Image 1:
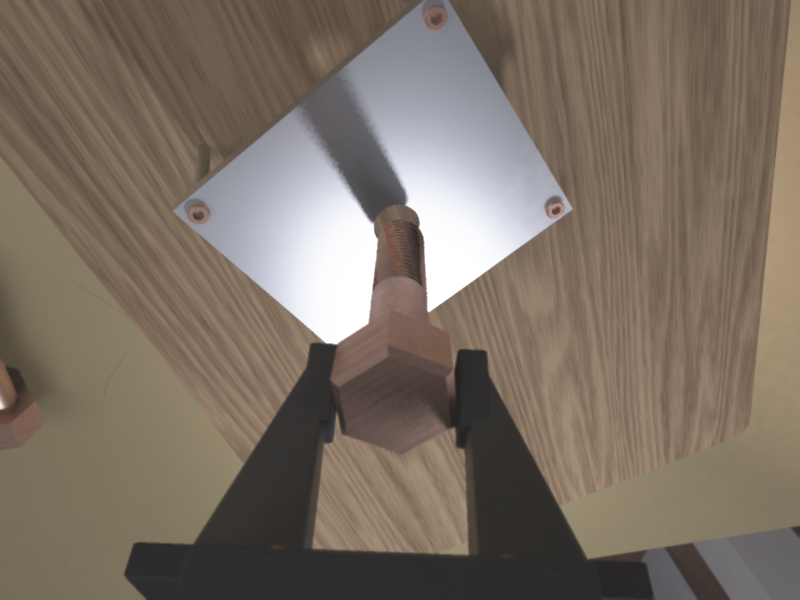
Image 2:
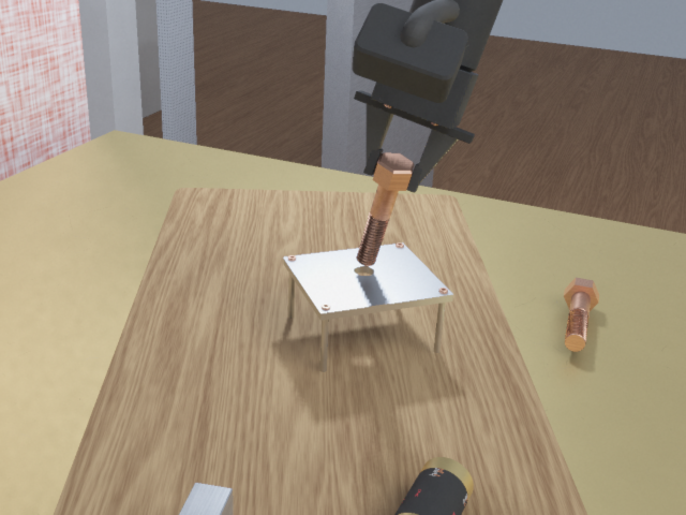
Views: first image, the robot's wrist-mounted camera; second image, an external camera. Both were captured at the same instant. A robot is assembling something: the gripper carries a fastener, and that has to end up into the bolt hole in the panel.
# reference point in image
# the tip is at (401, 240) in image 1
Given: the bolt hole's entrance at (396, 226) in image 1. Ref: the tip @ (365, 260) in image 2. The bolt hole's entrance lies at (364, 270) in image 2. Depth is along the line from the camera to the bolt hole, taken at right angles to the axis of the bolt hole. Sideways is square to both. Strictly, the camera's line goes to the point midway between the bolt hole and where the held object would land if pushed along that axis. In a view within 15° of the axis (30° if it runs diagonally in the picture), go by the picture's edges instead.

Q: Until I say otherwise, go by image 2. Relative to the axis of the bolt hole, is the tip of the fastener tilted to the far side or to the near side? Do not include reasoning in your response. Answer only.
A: far side

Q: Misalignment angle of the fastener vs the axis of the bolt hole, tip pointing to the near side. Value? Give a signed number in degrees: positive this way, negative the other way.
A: -10.9

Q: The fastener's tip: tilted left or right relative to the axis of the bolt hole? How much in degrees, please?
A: 11.2° left

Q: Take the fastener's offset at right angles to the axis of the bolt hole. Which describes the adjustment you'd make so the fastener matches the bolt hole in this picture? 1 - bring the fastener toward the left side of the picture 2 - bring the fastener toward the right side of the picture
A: 1

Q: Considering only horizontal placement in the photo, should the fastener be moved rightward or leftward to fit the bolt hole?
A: It should be moved leftward.

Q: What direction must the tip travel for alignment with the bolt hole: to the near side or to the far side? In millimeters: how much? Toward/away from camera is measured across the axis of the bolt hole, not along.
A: 0.6 mm to the near side

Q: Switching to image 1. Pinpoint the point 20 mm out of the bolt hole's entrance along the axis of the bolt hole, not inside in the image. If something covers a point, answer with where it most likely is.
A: (410, 256)

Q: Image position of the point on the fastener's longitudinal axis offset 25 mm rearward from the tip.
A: (400, 272)

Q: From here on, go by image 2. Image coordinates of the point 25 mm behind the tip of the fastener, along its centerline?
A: (373, 234)

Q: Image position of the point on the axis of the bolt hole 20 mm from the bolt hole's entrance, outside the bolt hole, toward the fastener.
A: (365, 247)

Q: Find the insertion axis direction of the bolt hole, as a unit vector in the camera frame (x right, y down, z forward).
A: [-0.05, 0.90, 0.44]

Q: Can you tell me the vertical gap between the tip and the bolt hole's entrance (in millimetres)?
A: 8.8

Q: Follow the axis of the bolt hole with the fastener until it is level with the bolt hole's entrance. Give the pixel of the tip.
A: (364, 270)

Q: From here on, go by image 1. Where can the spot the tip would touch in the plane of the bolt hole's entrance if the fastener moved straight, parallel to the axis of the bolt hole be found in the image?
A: (395, 228)
